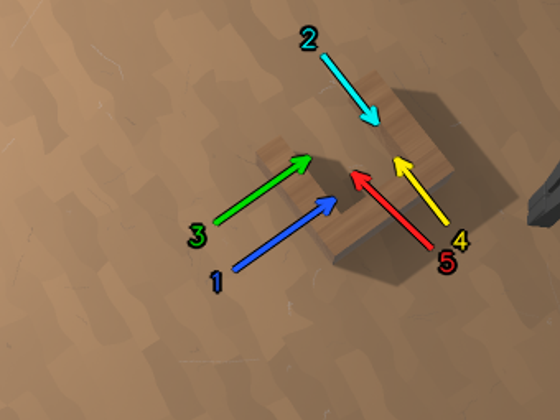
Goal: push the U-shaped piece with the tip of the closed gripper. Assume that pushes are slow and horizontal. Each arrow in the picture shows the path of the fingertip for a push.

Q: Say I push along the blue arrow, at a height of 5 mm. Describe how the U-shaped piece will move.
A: It slides along with almost no turn.

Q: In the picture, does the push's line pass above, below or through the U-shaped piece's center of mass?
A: Through it

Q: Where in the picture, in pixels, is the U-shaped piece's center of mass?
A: (361, 177)

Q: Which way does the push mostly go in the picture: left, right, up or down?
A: right

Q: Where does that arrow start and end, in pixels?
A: From (235, 269) to (333, 199)
